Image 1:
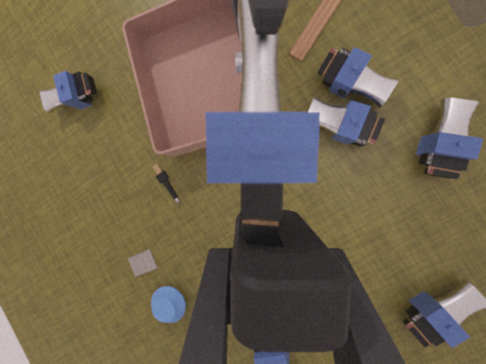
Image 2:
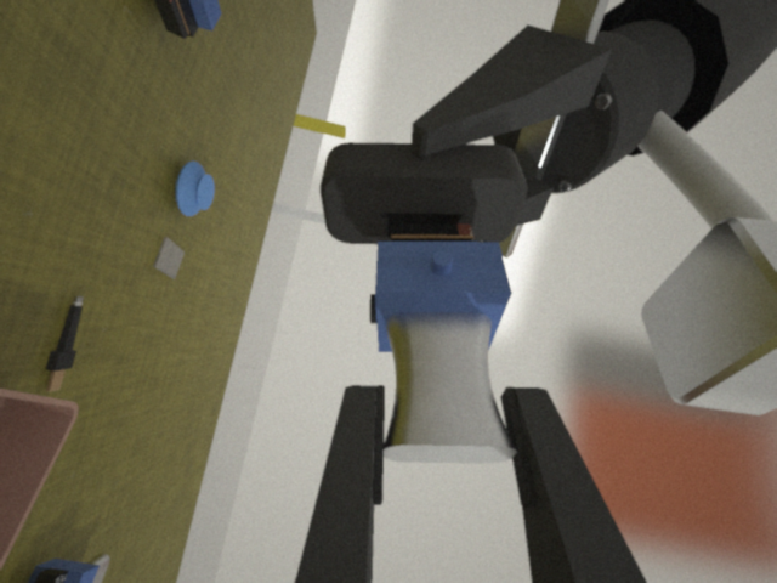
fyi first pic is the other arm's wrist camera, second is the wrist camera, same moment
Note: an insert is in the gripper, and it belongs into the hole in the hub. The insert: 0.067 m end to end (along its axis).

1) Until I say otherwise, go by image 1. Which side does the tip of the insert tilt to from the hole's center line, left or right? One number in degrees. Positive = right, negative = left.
0
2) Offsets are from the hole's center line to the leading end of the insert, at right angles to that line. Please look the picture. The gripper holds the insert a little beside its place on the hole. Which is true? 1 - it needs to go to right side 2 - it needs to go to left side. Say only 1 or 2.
1
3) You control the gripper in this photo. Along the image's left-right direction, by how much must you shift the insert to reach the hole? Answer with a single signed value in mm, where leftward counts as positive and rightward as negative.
-1.6 mm
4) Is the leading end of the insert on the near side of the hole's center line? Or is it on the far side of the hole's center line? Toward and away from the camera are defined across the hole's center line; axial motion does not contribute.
near side
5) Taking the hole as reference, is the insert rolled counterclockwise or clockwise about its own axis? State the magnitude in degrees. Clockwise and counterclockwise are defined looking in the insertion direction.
1° counterclockwise
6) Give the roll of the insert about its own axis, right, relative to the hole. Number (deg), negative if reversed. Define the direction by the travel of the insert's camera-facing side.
1
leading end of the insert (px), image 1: (256, 229)
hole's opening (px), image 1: (261, 231)
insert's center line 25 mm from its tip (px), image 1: (257, 153)
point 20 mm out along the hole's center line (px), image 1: (262, 173)
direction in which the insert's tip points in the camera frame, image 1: [0.00, 0.99, 0.14]
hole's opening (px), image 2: (419, 226)
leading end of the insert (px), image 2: (429, 235)
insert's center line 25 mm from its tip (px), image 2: (435, 296)
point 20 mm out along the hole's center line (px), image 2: (422, 272)
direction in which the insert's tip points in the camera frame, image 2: [0.02, -0.77, 0.64]
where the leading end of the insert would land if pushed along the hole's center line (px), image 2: (429, 231)
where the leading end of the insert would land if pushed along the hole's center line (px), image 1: (256, 235)
